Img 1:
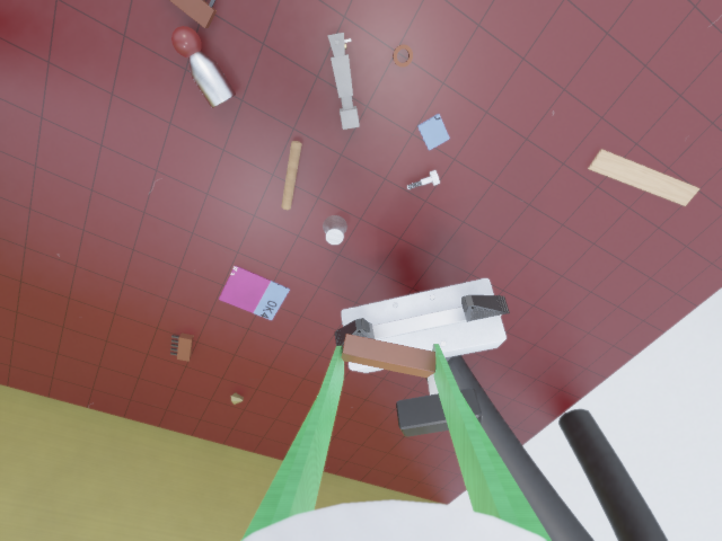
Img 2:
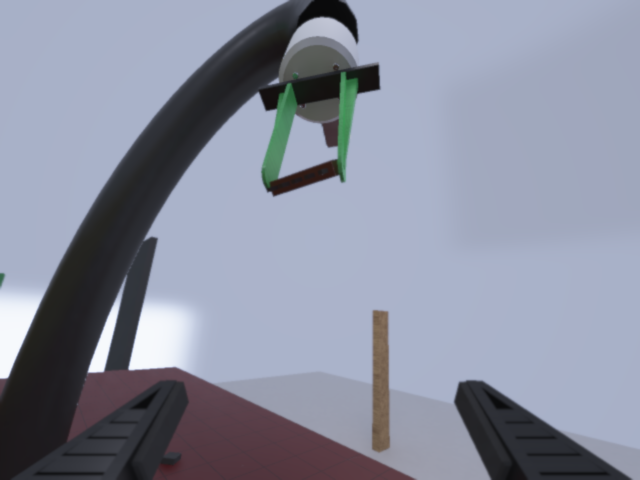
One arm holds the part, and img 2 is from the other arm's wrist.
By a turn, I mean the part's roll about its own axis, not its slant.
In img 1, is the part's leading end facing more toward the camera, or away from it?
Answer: Away

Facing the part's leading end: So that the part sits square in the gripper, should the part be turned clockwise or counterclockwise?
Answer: Clockwise

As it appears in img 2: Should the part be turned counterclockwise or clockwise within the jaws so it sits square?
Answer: Clockwise
